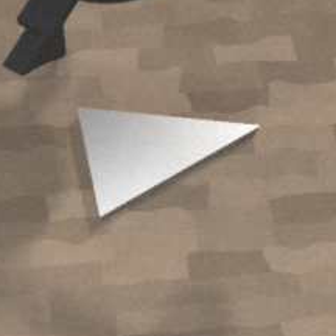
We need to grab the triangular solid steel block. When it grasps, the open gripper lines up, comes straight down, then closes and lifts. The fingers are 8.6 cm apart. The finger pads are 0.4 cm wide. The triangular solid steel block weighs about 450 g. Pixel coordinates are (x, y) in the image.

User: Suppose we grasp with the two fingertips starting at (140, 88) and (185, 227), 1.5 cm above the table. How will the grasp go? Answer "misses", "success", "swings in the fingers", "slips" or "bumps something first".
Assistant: success
